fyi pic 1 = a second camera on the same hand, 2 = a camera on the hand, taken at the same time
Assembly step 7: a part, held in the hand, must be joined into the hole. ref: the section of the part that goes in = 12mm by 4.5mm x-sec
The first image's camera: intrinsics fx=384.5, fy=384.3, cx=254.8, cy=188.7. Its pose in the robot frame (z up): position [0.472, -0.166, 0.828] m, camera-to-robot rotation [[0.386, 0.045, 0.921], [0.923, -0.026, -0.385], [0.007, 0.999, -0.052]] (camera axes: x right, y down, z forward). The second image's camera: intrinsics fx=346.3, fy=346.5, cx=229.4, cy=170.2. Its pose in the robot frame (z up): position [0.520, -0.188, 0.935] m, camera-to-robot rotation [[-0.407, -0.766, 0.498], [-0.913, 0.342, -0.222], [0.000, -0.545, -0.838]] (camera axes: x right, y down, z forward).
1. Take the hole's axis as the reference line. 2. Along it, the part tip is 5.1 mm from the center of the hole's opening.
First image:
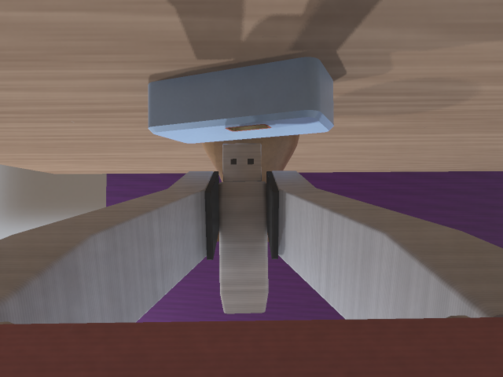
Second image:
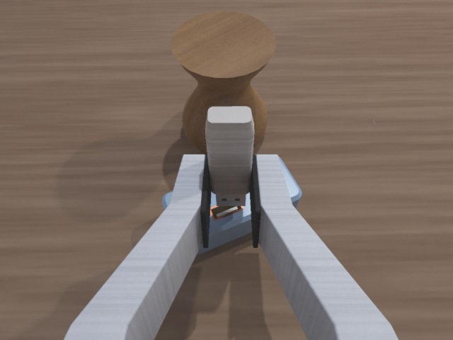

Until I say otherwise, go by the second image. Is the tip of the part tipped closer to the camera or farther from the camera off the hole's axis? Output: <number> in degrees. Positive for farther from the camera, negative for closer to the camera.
-1.1

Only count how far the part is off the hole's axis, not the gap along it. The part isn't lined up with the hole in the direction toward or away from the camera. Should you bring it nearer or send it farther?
Nearer

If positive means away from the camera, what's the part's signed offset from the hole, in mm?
+0.8 mm

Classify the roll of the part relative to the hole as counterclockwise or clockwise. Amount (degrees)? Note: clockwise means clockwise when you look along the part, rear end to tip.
24.0° clockwise

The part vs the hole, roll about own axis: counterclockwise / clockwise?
clockwise
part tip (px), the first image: [241, 144]
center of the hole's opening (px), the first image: [248, 127]
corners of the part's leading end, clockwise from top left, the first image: [222, 143], [261, 143], [260, 145], [223, 145]
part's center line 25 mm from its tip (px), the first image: [243, 223]
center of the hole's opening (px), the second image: [226, 208]
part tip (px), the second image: [230, 201]
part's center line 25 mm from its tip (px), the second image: [230, 167]
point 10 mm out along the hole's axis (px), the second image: [225, 197]
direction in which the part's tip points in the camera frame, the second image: [0.01, 0.56, 0.83]
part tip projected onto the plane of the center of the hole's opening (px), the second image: [230, 207]
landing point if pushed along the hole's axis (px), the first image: [241, 128]

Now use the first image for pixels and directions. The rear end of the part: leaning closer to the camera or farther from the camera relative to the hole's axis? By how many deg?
1.1° farther
